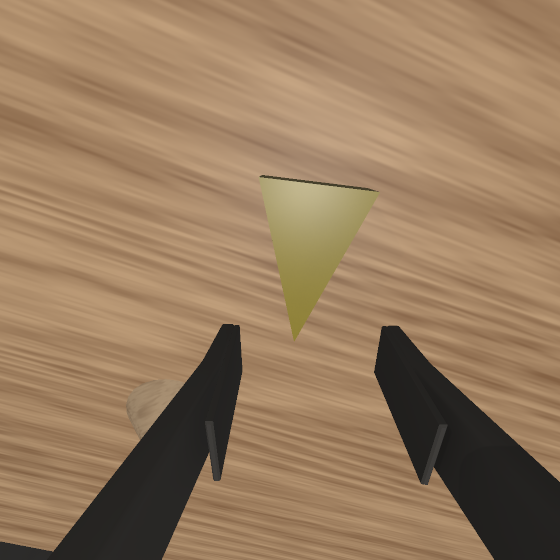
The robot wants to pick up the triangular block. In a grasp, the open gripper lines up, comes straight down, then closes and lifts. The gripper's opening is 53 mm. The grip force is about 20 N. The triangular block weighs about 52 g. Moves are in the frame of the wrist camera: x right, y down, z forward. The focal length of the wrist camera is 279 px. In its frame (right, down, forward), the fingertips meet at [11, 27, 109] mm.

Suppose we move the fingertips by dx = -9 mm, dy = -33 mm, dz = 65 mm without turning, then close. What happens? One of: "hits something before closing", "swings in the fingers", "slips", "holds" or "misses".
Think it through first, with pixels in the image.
Open fingertips: [241, 269] and [326, 270]
Their height above the table: 0 mm
Way in: a finger hits the triangular block at [336, 266].
Answer: hits something before closing

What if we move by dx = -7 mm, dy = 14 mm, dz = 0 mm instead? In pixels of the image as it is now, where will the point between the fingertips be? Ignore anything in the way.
[291, 384]

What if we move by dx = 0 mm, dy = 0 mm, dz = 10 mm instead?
[306, 342]

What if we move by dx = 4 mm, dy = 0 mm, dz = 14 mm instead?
[314, 341]

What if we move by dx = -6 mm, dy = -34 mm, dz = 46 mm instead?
[290, 266]
